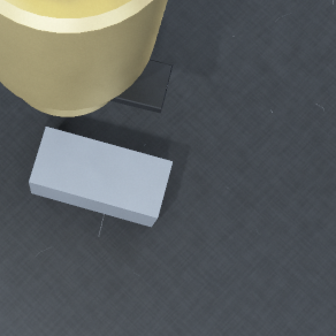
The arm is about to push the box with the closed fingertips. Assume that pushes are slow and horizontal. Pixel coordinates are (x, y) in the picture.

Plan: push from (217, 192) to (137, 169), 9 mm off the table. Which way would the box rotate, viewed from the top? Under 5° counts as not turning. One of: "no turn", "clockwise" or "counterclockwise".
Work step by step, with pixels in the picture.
In the picture, it goes mostly left.
The center of mass is at (99, 177).
The push's line passes above the center of mass.
Pushing left, above the center of mass, turns it counterclockwise.
Answer: counterclockwise
